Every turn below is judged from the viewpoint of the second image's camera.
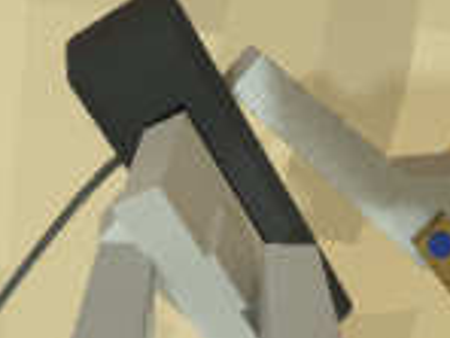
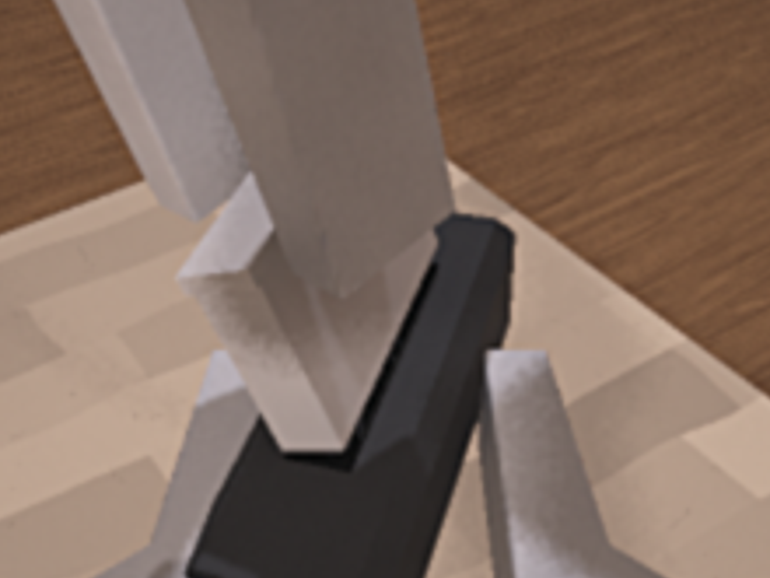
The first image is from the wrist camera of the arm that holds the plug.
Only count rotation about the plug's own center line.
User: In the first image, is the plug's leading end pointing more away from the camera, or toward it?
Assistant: away

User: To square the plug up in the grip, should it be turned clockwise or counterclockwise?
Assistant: clockwise

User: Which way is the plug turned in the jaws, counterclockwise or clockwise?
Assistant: counterclockwise
